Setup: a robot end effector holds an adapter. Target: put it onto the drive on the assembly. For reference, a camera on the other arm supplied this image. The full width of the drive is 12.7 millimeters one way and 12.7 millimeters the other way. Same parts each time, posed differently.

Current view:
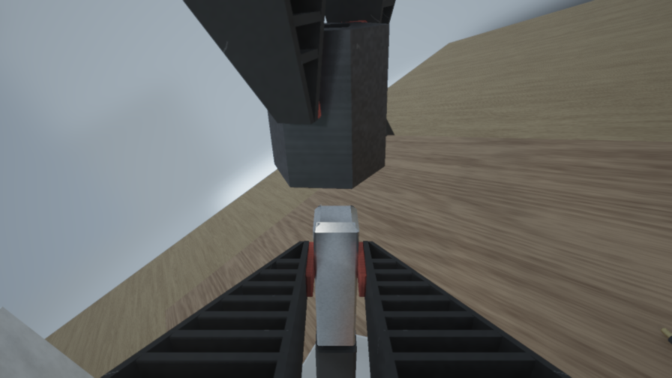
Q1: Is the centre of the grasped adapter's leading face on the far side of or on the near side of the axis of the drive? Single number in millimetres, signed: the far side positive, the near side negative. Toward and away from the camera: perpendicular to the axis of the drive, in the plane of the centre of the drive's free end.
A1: 2.1

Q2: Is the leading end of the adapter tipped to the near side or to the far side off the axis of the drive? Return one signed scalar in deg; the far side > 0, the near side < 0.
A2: 0
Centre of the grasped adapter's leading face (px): (328, 166)
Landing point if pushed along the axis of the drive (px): (329, 209)

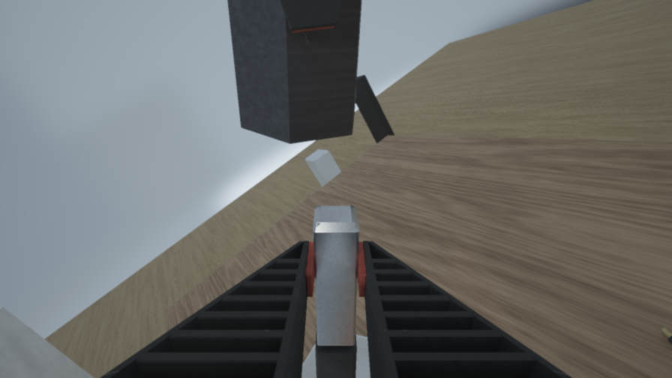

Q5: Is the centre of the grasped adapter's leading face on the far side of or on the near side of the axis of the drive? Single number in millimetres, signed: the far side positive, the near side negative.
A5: 1.8

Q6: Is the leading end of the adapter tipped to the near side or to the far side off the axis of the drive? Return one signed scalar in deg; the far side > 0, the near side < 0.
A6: 2
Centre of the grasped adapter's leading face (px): (301, 121)
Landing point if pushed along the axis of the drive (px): (305, 211)

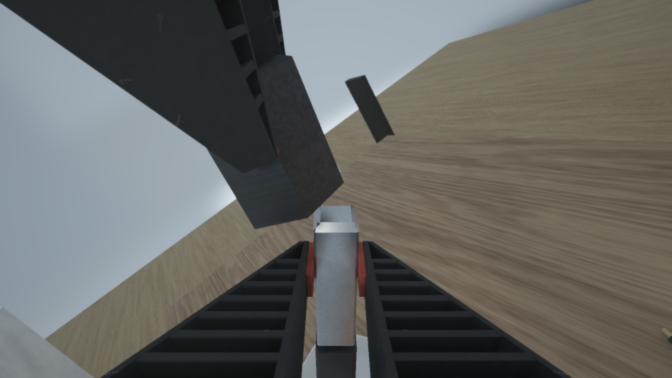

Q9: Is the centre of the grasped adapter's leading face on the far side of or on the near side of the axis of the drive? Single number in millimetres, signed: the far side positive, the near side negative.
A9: 2.3

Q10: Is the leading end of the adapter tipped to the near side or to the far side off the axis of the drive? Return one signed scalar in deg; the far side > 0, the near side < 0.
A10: 0
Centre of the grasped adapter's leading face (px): (294, 195)
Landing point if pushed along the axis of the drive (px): (295, 211)

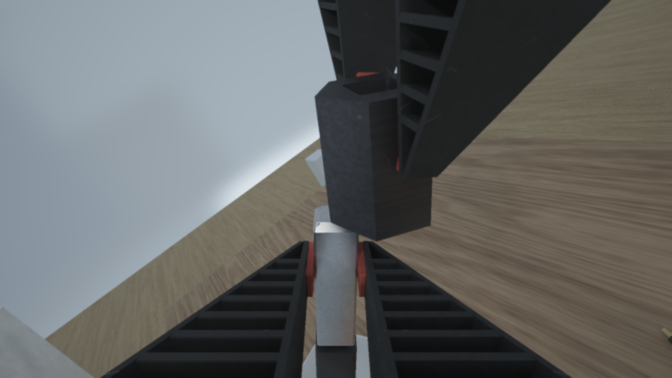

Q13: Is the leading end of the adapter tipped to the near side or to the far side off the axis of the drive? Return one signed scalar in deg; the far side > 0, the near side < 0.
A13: 0
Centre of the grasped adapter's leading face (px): (381, 209)
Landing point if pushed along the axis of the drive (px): (381, 214)

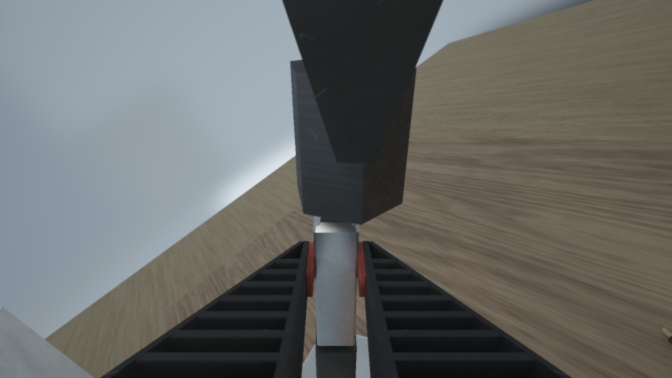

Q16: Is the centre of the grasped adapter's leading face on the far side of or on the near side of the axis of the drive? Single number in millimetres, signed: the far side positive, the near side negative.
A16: 0.2

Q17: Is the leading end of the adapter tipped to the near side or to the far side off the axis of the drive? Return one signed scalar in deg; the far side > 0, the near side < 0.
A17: 0
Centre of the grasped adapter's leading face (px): (347, 195)
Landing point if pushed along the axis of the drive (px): (347, 213)

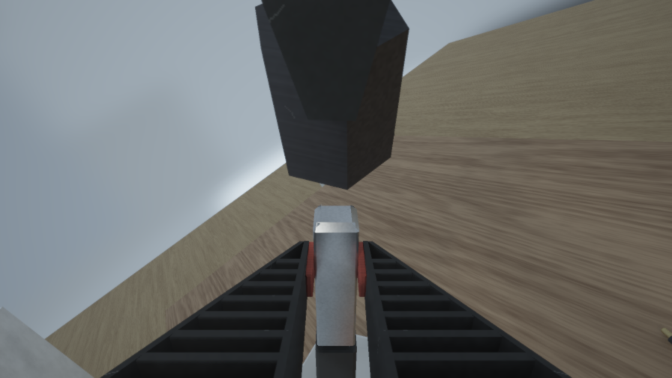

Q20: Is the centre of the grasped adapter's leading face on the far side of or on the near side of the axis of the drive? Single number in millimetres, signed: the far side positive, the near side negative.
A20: 2.6

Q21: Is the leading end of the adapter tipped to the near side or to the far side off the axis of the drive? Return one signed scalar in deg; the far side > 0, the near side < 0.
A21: 25
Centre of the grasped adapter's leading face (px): (334, 145)
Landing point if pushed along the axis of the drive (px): (334, 209)

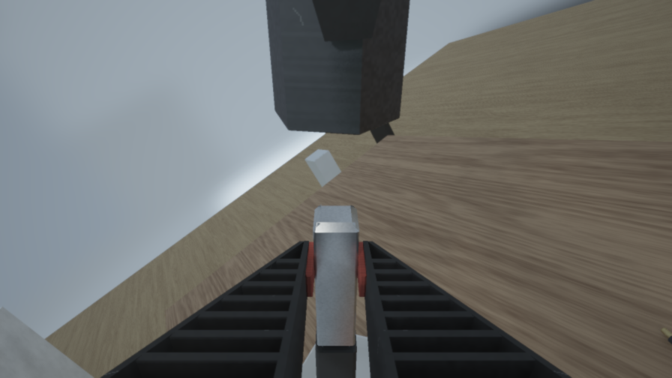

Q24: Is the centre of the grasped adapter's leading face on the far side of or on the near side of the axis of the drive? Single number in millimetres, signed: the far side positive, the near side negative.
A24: -2.6

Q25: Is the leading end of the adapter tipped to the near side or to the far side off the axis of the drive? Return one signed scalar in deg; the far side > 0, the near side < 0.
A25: 0
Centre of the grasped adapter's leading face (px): (335, 115)
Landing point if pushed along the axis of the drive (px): (335, 218)

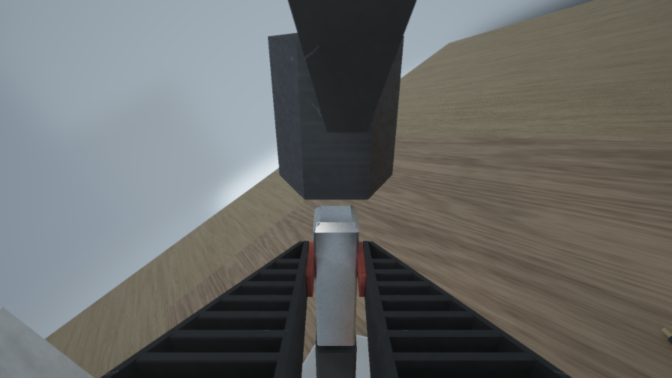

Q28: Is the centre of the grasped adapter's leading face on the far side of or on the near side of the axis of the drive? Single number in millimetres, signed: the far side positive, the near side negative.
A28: 0.0

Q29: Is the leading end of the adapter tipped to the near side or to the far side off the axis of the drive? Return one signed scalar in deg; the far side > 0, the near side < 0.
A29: 0
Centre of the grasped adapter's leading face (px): (335, 175)
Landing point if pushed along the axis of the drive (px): (335, 213)
